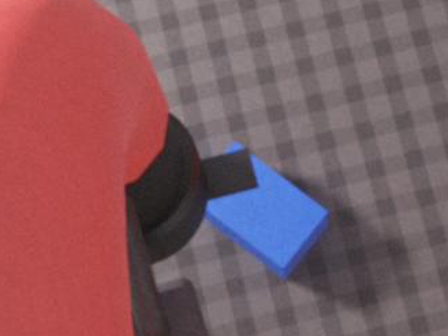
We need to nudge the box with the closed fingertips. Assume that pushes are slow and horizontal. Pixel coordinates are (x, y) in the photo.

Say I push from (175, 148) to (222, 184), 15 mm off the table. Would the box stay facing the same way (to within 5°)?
Yes

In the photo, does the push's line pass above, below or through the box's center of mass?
Through it

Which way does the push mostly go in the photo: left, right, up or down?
right
